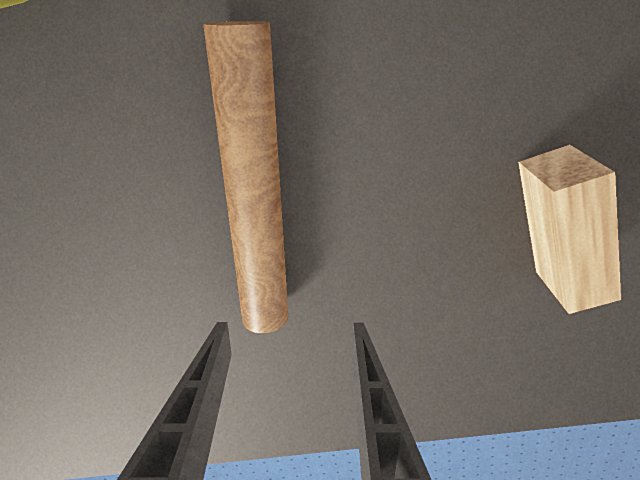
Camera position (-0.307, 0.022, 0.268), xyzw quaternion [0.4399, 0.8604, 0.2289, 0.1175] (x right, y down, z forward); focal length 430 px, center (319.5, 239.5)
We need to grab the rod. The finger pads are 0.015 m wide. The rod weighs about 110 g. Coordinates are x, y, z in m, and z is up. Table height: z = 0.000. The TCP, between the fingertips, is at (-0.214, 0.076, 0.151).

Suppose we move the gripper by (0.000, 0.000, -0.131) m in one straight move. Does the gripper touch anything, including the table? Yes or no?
Yes
